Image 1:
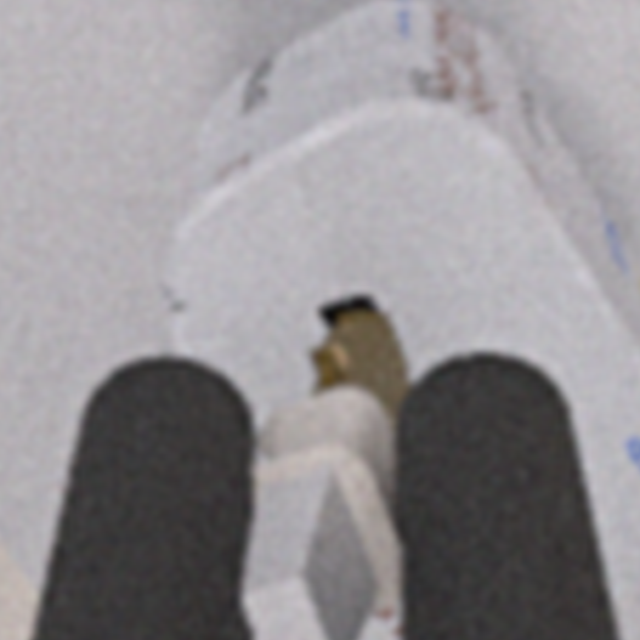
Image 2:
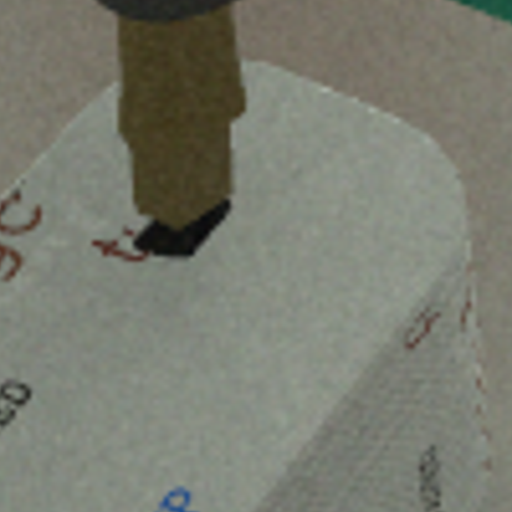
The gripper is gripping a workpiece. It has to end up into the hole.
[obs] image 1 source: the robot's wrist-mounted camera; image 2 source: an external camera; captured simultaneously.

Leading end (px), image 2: (189, 199)
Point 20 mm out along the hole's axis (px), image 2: (150, 44)
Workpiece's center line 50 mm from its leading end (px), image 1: (305, 588)
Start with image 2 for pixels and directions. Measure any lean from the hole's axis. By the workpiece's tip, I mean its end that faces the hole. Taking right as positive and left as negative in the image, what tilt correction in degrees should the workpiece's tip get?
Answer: 5°
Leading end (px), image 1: (377, 348)
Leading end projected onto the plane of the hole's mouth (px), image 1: (377, 330)
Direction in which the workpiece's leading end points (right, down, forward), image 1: [0.13, -0.17, 0.98]
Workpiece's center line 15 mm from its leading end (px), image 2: (177, 48)
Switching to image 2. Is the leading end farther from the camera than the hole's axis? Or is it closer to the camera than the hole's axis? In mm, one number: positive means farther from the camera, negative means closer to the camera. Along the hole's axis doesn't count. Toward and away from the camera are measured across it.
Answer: -1.2
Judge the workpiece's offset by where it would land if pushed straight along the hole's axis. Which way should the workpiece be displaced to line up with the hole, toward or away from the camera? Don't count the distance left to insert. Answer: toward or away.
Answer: away
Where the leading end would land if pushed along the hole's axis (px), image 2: (195, 231)
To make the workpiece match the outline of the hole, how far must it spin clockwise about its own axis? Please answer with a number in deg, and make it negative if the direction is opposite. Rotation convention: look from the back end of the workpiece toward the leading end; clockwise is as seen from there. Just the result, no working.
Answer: -11
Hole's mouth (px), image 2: (185, 221)
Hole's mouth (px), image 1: (363, 333)
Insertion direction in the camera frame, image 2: [0.04, 0.66, 0.75]
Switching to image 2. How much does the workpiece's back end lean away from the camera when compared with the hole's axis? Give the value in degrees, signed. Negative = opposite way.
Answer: +6
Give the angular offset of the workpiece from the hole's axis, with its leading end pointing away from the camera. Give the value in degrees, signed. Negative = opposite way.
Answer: -6
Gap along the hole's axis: 3.8 mm
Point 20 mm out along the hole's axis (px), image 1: (359, 436)
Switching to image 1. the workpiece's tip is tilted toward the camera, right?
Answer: no
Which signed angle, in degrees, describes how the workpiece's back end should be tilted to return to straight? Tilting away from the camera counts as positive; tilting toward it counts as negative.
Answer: +6°
